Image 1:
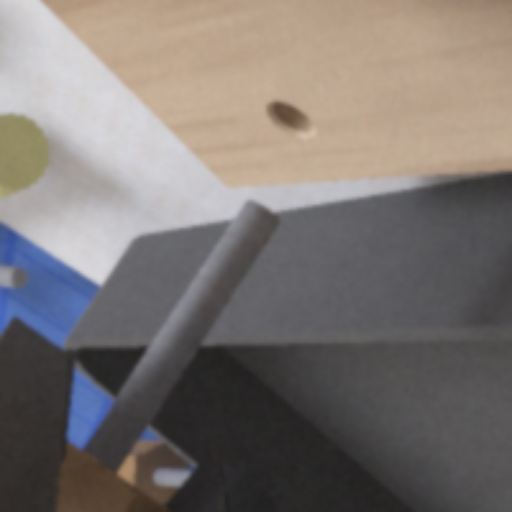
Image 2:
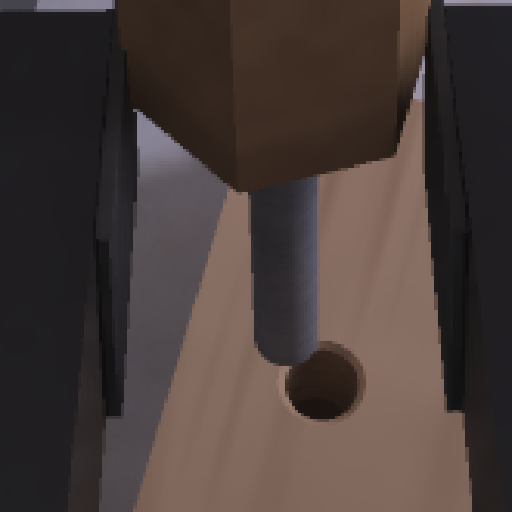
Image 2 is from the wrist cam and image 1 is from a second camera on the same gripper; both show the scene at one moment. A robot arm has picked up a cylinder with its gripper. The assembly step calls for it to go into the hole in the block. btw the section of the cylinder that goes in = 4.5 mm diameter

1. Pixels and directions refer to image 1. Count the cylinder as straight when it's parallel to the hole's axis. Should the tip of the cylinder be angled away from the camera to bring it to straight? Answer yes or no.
yes
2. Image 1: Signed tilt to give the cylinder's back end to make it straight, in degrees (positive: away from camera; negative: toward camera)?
-12°
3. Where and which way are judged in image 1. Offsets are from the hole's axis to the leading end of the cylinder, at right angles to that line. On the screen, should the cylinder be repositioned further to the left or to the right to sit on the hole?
It should be repositioned further to the left.
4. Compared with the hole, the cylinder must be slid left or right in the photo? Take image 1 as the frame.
Left
